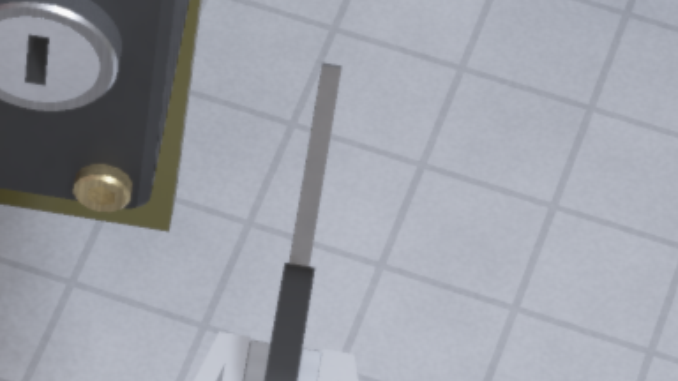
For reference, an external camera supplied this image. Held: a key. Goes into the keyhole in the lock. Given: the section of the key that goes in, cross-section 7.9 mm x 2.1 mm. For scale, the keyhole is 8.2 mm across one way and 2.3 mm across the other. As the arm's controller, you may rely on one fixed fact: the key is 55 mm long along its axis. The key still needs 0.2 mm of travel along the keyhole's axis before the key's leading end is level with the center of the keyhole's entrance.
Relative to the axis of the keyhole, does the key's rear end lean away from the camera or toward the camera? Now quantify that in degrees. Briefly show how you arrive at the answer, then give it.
If it were straight, the key would be seen about 49° from end-on
It's seen about 47° from end-on
Its rear end leans 49 - 47 = 2° toward the camera, so its tip points away from the camera
Answer: 2 degrees toward
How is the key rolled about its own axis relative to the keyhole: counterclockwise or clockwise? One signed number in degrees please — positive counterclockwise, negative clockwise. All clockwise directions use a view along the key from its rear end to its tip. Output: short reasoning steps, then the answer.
Across its tip, its midline runs from (320, 69) to (340, 73)
Matched to the keyhole, that would run from (320, 69) to (340, 73)
So it's rolled about 0°
Answer: 0
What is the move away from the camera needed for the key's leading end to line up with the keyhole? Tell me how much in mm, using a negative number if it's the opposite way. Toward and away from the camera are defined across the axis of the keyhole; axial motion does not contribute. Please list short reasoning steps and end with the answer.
Tip at (330, 71), keyhole at (37, 59)
Gap along the axis ≈ 0.2 mm
Pushed straight in, it lands at (330, 70)
Its miss has a component of 44.3 px toward the camera
Scale that way ≈ 6.03 px/mm
Offset = 44.3 / 6.03 = 7.3 mm
Answer: 7.3
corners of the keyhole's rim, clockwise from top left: (28, 33), (49, 37), (45, 85), (24, 82)
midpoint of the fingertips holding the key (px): (280, 375)
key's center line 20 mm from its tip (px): (307, 211)
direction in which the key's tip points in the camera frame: [0.19, -0.79, 0.58]
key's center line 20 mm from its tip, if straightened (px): (306, 215)
